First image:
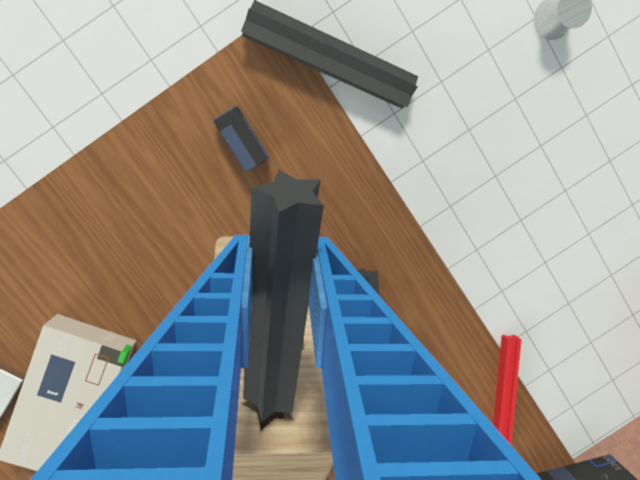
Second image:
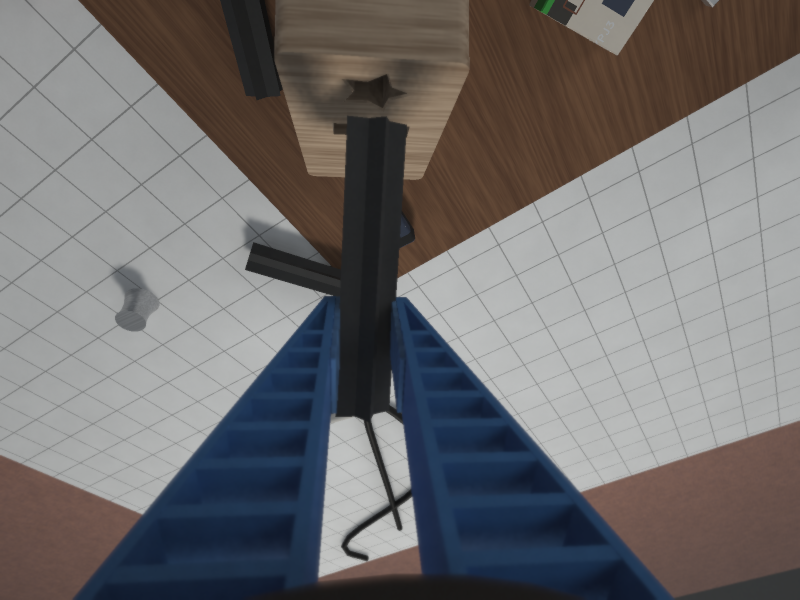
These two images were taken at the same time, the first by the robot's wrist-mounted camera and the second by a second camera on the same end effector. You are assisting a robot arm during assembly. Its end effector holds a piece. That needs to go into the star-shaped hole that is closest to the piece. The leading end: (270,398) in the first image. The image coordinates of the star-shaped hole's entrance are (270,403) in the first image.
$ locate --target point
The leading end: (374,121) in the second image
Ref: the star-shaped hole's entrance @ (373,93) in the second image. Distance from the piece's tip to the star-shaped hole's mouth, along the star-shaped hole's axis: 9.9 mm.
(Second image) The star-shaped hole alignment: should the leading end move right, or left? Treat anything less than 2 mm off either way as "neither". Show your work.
Leading end at (374,121), star-shaped hole at (373,93)
Gap along the axis ≈ 9.9 mm
Pushed straight in, it lands at (374,90)
Its miss has a component of 0.8 px right
Scale that way ≈ 3.28 px/mm
Offset = 0.8 / 3.28 = 0.2 mm
Answer: neither
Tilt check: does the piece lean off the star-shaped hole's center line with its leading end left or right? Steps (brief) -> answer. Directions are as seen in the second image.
Leading end at (374,121)
50 mm back along its center line: (366,285)
If it were straight, that would be at (373,286)
The difference has a component of 7.1 px left
At about 3.25 px/mm, that's 7.1 / 3.25 = 2.2 mm
Its tail end leans asin(2.2 / 50) = 3° that way, so its leading end points right
Answer: right
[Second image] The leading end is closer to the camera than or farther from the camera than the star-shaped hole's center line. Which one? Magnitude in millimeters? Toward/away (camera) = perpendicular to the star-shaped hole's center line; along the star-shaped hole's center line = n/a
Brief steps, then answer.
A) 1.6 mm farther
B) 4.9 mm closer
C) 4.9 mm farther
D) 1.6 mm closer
The second image: leading end at (374,121), star-shaped hole at (373,93)
The first image: leading end at (270,398), star-shaped hole at (270,403)
Let g be the gap along the axis, d the offset away from the second image's camera, and s the offset to the right in the second image
s ≈ 0.2 mm
In the second image it looks 7.9 mm out along the axis: 0.88 g + 0.47 d = 7.9
In the first image it looks 1.5 mm out along the axis: 0.31 g + 0.95 d - 0.08 s = 1.5
Solving: g = 9.8 mm, d = -1.6 mm
Answer: D
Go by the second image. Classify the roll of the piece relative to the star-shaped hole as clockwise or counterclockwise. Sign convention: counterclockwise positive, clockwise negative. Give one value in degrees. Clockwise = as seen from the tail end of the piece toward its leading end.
0
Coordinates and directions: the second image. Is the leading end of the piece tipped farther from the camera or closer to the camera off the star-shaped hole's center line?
closer
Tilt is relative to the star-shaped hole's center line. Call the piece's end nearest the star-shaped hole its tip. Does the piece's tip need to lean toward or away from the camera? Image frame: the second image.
It needs to lean away from the camera.
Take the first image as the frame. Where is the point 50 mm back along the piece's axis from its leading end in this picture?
(279,305)
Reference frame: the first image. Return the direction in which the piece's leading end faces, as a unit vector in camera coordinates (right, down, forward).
[-0.12, 0.77, 0.63]
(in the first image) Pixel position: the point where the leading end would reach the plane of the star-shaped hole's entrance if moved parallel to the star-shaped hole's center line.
(269,407)
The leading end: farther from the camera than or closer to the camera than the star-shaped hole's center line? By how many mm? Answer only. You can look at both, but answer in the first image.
closer, 1.7 mm
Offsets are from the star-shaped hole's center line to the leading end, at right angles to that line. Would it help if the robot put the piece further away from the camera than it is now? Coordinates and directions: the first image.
Yes
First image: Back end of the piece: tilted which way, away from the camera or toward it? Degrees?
Away from the camera, 14°
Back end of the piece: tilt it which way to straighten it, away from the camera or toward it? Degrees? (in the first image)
Toward the camera, 14°
